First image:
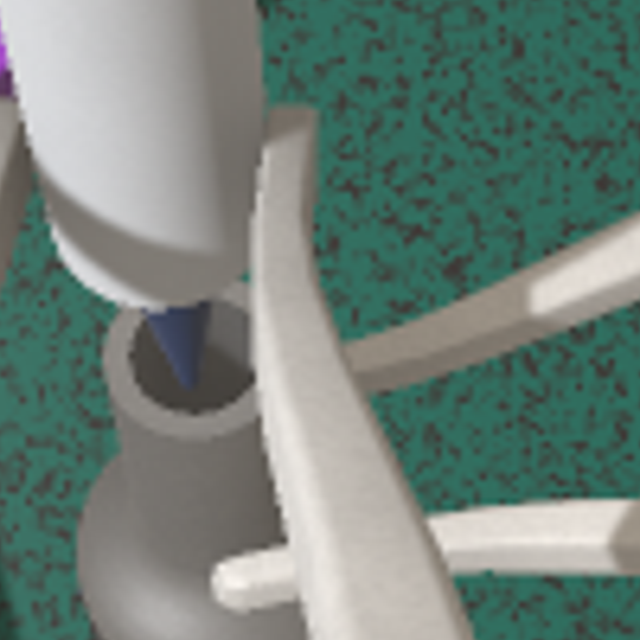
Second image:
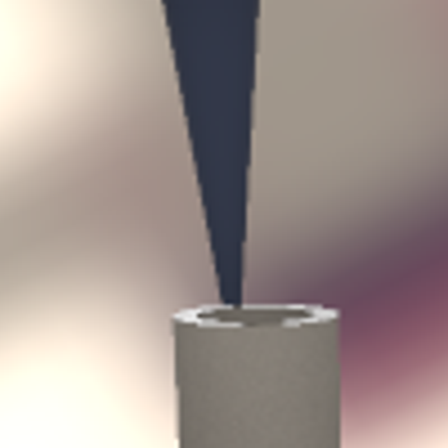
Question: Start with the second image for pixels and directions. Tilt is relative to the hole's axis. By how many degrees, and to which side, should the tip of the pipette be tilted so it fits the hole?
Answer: 1.9° to the left

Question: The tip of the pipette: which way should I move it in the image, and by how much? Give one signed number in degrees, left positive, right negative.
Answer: 1.9°

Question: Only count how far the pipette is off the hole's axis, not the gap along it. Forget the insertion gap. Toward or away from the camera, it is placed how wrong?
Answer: Too far away from the camera

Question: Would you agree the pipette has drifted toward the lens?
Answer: No

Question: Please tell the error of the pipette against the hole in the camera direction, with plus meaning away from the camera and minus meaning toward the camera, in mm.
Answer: +1.5 mm

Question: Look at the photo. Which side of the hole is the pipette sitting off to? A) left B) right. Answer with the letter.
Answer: A

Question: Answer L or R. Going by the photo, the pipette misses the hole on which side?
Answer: L
